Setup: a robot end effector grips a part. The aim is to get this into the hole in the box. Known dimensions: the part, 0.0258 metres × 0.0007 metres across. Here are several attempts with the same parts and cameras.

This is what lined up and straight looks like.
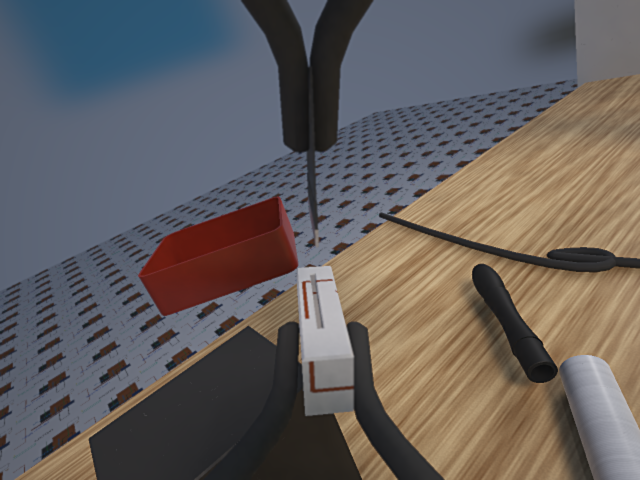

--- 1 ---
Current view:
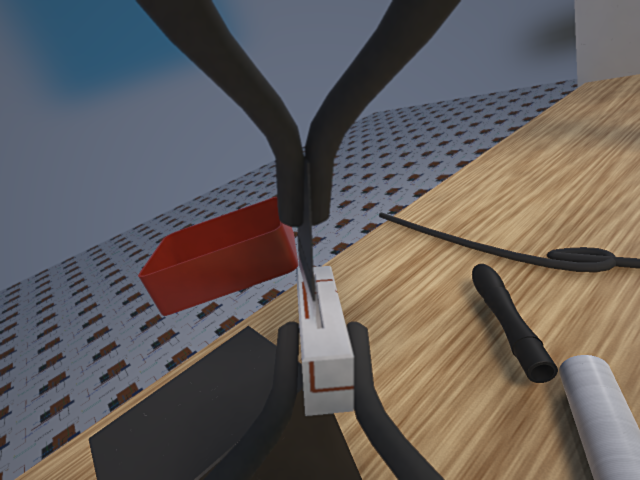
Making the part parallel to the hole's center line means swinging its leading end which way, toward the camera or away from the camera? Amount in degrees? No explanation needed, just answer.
0°
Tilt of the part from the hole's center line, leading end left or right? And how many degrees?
0°
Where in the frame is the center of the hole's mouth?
(315, 297)
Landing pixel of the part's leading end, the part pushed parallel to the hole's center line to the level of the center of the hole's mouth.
(307, 300)

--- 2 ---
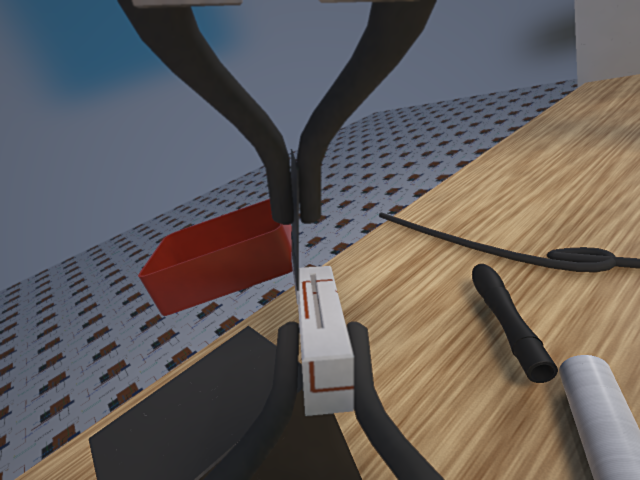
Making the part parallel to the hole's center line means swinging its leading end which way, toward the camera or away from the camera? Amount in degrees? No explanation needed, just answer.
0°
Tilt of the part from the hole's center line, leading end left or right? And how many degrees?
Left, 3°
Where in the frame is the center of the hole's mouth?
(315, 297)
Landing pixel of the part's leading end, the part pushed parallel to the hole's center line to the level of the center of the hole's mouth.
(295, 280)

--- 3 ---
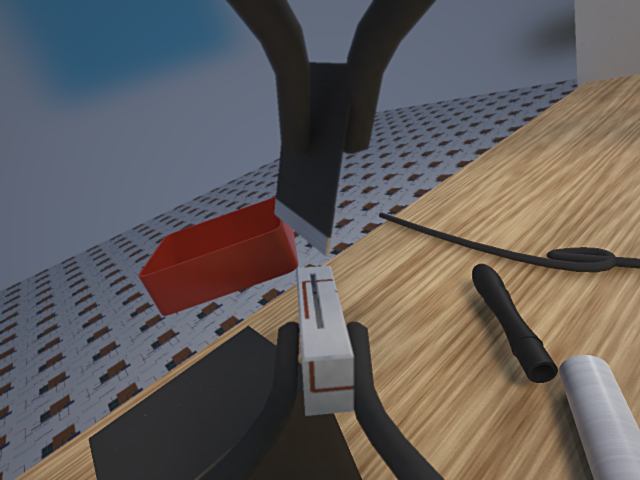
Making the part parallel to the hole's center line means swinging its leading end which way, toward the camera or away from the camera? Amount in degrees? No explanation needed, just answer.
Away, 1°
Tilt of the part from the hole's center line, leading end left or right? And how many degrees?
Left, 9°
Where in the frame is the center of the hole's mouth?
(315, 297)
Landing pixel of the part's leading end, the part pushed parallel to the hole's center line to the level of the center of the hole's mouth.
(302, 313)
